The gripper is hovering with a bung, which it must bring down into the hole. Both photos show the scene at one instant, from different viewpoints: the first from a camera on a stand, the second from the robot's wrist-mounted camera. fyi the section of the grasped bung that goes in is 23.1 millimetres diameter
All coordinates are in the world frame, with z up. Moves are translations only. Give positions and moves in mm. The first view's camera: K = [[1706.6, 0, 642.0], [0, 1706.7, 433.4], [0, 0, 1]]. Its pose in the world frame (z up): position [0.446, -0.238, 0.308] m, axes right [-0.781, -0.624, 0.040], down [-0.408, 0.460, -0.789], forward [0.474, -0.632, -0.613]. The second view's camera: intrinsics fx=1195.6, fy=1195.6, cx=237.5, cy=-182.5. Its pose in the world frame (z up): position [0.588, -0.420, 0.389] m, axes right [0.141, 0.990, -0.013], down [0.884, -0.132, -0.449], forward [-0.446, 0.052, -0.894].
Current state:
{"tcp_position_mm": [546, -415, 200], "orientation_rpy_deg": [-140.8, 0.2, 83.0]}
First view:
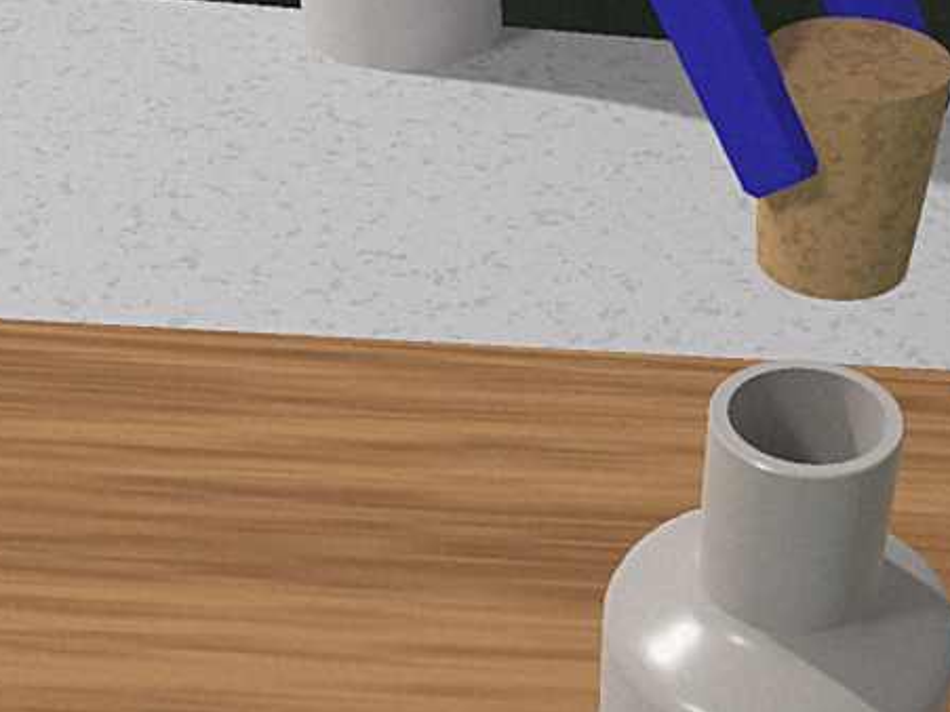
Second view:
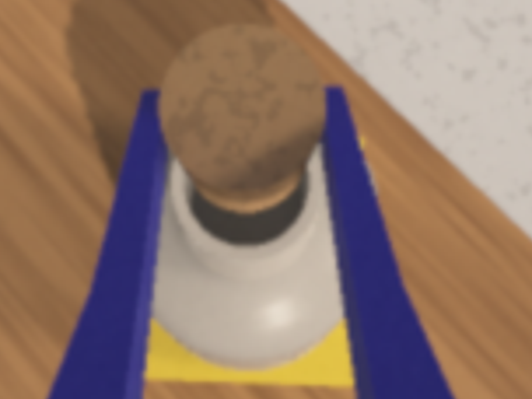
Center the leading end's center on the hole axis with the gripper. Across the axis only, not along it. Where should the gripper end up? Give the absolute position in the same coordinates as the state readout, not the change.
[547, -415, 200]
